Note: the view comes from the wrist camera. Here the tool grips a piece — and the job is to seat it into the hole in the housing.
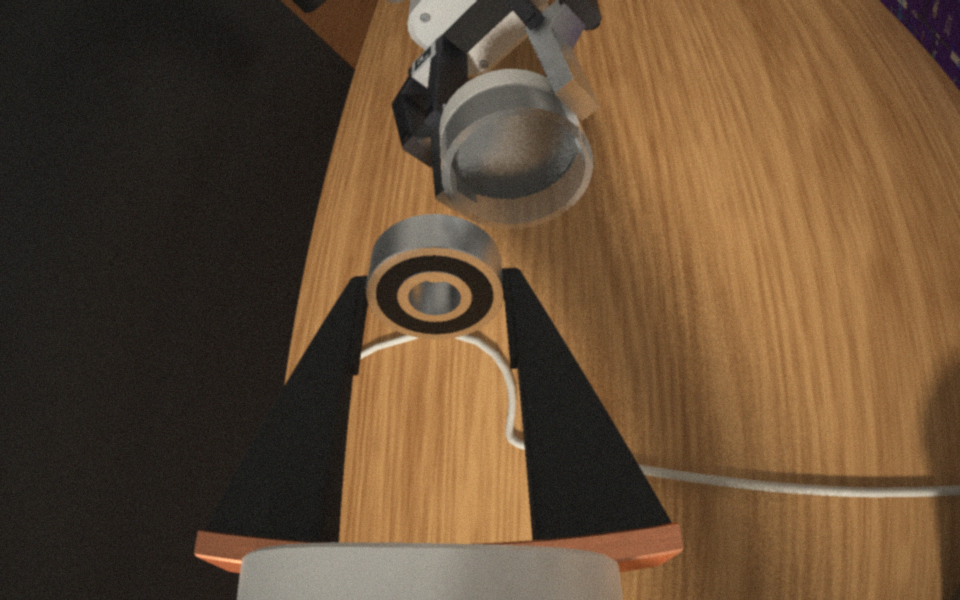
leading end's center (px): x=435, y=265
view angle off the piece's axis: 44°
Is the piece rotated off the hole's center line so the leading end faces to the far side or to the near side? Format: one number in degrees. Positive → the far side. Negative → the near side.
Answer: +3
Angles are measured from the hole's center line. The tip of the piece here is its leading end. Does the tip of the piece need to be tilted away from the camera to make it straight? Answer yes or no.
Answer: no
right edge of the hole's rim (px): x=585, y=167
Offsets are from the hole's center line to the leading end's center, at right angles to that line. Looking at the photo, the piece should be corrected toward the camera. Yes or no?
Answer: Yes
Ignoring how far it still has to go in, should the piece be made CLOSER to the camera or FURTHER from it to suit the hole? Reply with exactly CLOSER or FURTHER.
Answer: CLOSER
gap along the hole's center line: 12.1 mm
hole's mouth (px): x=518, y=173
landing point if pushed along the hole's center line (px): x=434, y=235
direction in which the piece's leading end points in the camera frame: [-0.04, -0.75, 0.66]
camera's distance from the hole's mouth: 13.6 cm
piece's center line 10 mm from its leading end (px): x=434, y=290
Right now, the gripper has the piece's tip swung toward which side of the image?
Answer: Right
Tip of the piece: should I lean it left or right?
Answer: Left.
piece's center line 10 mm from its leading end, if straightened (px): x=436, y=292
